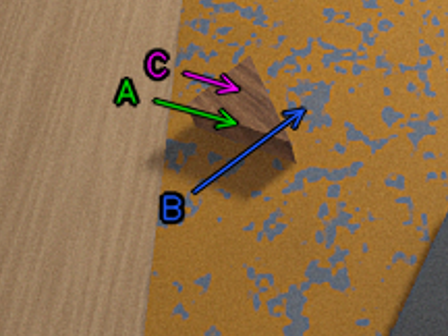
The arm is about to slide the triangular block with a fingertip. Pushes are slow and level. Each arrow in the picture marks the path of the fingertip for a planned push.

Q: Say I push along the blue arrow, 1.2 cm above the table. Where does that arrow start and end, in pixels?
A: From (194, 191) to (302, 110)

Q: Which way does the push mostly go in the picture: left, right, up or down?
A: right

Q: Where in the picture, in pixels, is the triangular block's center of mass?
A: (245, 110)

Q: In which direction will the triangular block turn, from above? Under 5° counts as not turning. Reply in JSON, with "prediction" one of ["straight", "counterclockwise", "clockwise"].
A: {"prediction": "counterclockwise"}
